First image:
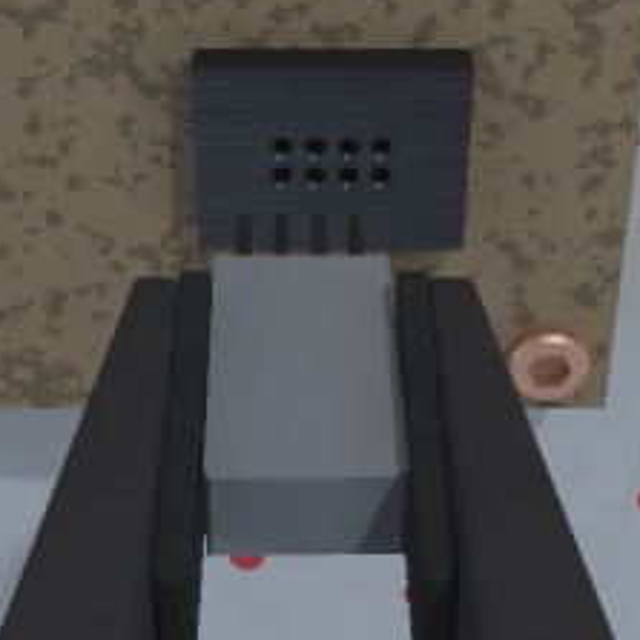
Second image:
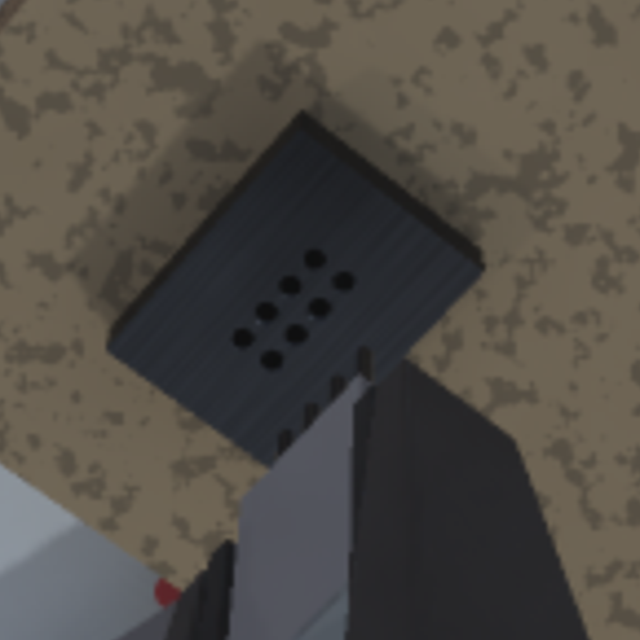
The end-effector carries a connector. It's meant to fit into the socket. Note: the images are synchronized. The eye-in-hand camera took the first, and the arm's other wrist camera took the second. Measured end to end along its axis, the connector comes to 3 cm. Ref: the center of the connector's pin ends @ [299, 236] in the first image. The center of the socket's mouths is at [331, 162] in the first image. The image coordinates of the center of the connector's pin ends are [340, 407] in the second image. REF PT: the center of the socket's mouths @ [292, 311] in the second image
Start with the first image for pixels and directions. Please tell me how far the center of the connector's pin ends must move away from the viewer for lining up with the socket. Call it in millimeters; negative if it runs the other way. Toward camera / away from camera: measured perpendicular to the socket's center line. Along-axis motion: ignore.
+2.5

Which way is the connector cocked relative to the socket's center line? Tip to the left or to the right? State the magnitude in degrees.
1° left

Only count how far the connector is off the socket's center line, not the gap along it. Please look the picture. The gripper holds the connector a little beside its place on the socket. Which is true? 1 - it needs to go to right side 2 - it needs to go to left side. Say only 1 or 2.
1

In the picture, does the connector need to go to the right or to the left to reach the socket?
It needs to go to the right.

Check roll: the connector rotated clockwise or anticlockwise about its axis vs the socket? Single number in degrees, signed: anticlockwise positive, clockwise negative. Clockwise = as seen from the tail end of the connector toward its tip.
0

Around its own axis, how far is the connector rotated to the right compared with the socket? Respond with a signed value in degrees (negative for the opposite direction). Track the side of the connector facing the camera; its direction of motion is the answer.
0

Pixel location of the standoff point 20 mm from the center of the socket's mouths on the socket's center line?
[336, 308]

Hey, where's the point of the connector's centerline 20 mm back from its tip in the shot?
[303, 408]

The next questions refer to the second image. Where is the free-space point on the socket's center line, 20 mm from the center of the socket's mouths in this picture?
[281, 451]

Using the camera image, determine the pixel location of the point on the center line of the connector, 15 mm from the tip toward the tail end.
[336, 529]

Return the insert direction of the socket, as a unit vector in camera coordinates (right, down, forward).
[0.03, -0.51, 0.86]

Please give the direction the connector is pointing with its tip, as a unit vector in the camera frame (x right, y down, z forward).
[0.03, -0.53, 0.85]

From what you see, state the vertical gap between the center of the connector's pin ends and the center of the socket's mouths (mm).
14.7

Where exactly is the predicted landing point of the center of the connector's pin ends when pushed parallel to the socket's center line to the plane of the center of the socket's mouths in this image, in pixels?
[344, 307]

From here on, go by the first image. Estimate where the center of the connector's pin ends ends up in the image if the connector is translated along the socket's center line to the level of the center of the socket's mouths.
[299, 134]

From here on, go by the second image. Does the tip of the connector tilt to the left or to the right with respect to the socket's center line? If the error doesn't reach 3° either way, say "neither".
neither
